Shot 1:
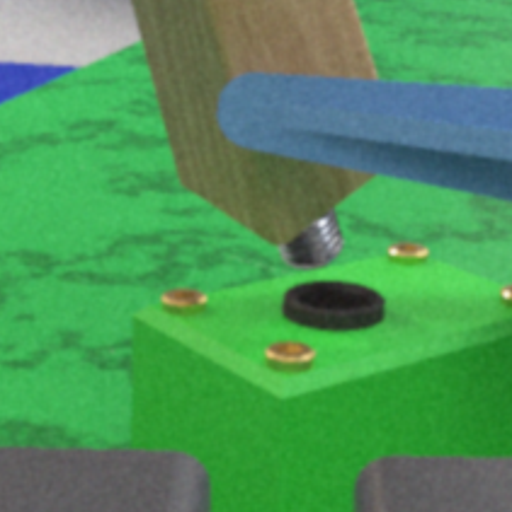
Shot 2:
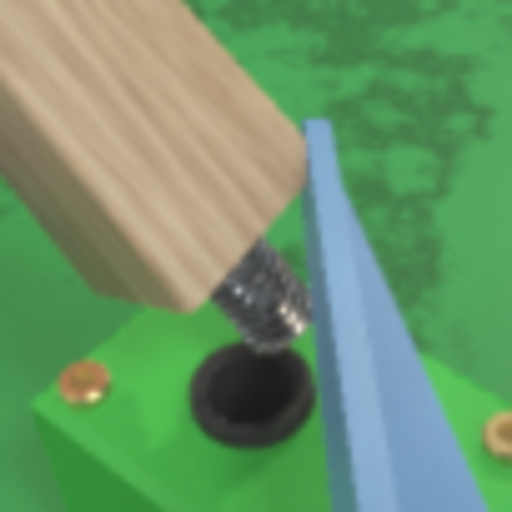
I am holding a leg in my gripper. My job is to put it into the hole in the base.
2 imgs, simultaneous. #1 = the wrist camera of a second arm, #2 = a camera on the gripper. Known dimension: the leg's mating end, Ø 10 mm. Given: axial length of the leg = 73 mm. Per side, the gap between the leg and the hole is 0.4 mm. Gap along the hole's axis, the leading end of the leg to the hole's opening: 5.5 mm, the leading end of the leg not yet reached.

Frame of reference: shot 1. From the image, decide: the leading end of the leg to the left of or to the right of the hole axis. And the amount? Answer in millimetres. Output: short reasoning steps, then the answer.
Leading end at [312, 248], hole at [333, 295]
Gap along the axis ≈ 5.5 mm
Pushed straight in, it lands at [311, 282]
Its miss has a component of 23.0 px left
Scale that way ≈ 6.7 px/mm
Offset = 23.0 / 6.7 = 3.4 mm
Answer: 3.4 mm left

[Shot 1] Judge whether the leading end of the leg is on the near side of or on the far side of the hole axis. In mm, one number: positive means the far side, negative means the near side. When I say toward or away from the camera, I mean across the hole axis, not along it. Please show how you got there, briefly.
Shot 1: leading end at [312, 248], hole at [333, 295]
Shot 2: leading end at [285, 325], hole at [250, 384]
Let g be the gap along the axis, d the offset away from shot 1's camera, and s the offset to the right in shot 1
s ≈ -3.4 mm
In shot 1 it looks 6.9 mm out along the axis: 0.95 g + 0.33 d = 6.9
In shot 2 it looks 5.5 mm across the axis (right is positive): 1.0 d - 0.05 s = 5.5
Solving: g = 5.4 mm, d = 5.3 mm
Answer: 5.3

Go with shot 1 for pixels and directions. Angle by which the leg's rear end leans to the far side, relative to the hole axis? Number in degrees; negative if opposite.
-27

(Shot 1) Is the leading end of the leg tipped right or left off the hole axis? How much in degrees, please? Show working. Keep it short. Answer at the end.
Leading end at [312, 248]
30 mm back along its center line: [266, 93]
If it were straight, that would be at [319, 52]
The difference has a component of 48.4 px left
At about 7.02 px/mm, that's 48.4 / 7.02 = 6.9 mm
Its rear end leans asin(6.9 / 30) = 13° that way, so its leading end points right
Answer: 13° right
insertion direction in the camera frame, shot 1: [-0.02, 0.98, 0.18]
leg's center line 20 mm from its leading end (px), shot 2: [185, 206]
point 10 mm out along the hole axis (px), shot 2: [238, 327]
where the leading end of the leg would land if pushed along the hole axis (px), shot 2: [290, 355]

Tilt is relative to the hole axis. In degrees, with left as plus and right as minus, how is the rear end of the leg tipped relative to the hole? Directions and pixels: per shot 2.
+26°

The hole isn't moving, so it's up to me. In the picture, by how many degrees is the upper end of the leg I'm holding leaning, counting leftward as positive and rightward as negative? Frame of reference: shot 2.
26°

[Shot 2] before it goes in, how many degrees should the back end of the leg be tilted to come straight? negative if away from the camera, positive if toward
+15°

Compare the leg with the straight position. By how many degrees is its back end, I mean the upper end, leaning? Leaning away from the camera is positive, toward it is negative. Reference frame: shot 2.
+15°
